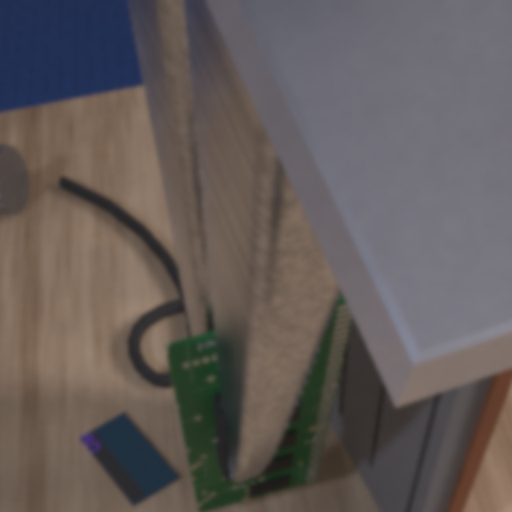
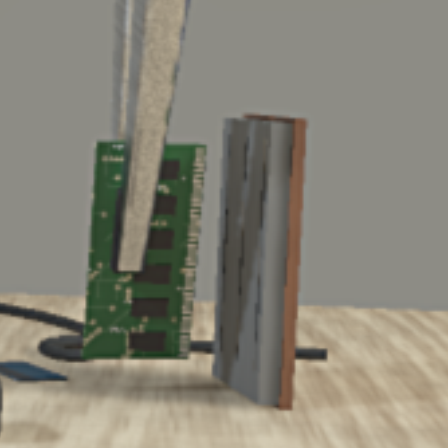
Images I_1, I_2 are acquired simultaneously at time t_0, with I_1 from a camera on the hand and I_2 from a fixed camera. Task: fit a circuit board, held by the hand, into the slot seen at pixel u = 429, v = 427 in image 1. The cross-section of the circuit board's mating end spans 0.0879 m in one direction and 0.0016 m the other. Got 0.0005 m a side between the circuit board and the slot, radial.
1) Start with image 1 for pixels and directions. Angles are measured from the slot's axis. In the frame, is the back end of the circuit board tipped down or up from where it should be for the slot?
up
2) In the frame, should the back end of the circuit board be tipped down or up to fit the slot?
down
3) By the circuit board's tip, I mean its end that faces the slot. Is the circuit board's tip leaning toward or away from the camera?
It's leaning toward the camera.
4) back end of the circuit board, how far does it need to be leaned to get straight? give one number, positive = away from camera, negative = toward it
-3°
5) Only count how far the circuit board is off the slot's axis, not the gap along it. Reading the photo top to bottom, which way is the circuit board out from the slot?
Toward the top
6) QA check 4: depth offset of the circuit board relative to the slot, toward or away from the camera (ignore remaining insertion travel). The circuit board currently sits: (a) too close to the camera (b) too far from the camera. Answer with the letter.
b
